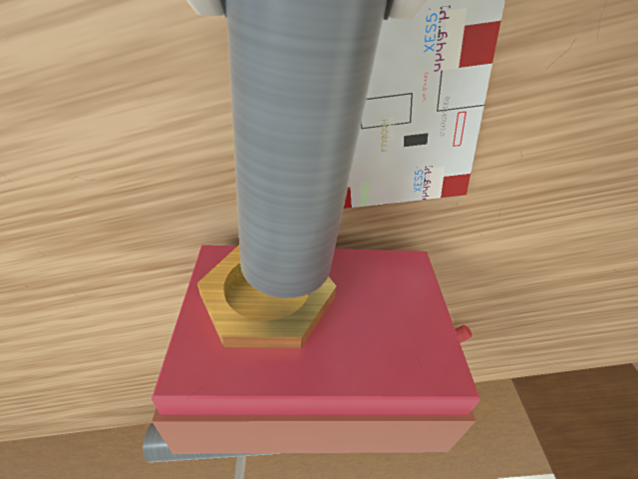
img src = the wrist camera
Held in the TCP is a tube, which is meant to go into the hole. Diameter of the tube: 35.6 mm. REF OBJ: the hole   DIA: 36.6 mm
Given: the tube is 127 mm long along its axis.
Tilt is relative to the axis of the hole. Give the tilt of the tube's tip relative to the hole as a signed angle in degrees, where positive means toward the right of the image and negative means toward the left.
-3°

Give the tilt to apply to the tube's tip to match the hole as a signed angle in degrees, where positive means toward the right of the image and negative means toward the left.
+3°

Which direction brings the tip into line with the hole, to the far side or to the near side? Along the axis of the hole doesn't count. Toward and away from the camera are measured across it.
Far side

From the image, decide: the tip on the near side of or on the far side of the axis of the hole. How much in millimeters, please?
1.6 mm to the near side

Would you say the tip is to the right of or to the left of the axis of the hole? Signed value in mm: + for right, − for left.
7.9

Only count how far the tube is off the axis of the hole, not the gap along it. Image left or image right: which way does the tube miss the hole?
Image right

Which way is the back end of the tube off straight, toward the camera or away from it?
Toward the camera, by 2°.

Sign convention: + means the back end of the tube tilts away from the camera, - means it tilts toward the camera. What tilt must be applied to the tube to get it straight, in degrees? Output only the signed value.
+2
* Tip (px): [286, 261]
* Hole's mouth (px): [267, 284]
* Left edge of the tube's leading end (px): [240, 261]
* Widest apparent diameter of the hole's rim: 87 px
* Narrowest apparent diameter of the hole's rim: 66 px
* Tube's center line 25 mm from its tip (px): [290, 213]
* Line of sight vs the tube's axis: 42 degrees
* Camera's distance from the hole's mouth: 15.3 cm
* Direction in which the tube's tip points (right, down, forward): [-0.12, 0.72, 0.69]
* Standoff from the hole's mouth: 15.3 mm
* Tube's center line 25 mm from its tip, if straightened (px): [286, 211]
